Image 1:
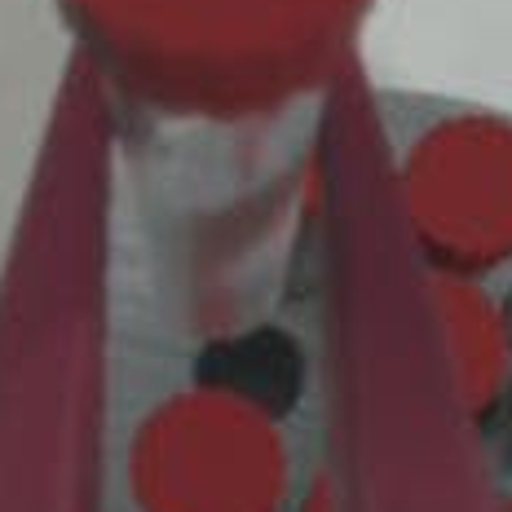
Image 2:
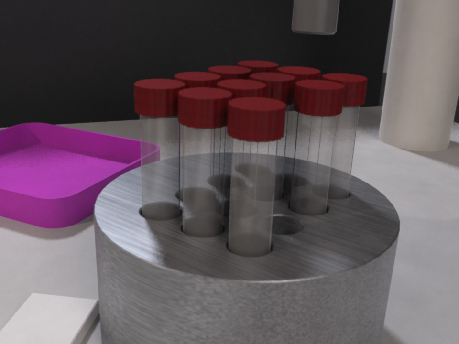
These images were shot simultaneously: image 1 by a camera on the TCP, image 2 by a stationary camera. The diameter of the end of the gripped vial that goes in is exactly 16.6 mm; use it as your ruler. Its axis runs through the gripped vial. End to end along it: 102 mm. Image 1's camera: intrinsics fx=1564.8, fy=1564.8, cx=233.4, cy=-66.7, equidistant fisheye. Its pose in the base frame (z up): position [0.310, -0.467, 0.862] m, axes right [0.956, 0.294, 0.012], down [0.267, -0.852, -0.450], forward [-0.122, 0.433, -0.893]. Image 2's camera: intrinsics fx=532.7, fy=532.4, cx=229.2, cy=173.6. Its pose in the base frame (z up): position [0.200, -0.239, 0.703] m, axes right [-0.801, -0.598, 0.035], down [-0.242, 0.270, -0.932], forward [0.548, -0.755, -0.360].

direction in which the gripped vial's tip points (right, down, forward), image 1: [-0.01, 0.42, 0.91]

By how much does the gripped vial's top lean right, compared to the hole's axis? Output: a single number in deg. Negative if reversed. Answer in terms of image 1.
0
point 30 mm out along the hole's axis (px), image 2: (286, 157)

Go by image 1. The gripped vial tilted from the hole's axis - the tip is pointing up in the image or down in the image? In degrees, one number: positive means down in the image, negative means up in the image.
-2
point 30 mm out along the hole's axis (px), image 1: (255, 337)
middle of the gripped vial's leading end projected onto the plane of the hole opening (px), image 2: (296, 223)
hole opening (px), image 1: (250, 374)

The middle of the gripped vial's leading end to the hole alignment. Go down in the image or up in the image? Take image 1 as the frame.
up

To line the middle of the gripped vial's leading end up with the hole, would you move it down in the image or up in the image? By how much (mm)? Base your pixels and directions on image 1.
up, 2.8 mm
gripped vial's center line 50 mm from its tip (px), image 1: (214, 153)
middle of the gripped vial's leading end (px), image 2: (313, 33)
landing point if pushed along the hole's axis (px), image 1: (214, 390)
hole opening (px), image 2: (281, 224)
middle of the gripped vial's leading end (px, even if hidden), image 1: (214, 273)
